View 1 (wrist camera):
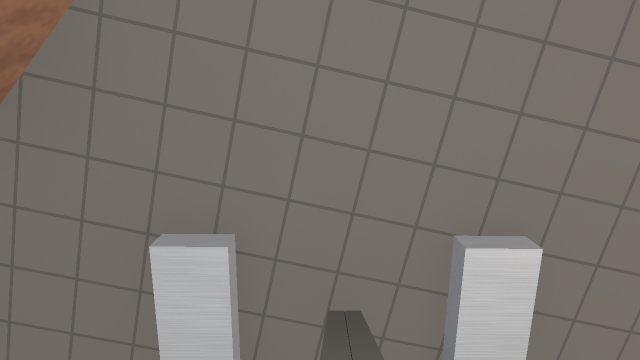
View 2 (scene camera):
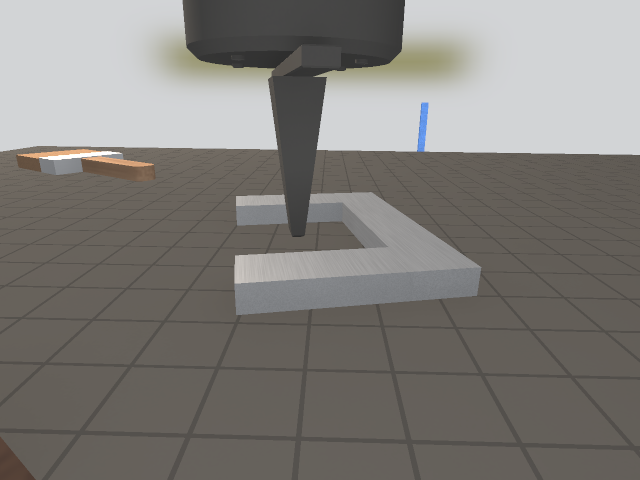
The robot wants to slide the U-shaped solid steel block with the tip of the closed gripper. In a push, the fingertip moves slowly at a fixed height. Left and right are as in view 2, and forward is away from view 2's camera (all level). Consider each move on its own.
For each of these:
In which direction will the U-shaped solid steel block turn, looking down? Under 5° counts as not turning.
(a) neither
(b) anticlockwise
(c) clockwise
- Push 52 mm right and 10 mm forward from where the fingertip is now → a
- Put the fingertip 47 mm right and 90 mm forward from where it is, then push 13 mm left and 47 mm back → a
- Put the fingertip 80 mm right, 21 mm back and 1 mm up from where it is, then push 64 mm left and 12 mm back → c
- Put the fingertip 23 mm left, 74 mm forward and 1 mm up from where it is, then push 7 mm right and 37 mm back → b
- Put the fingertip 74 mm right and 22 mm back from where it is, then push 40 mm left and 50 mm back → c
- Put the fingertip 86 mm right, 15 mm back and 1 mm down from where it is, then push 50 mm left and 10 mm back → c
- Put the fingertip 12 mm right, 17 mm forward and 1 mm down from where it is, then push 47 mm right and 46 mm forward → c
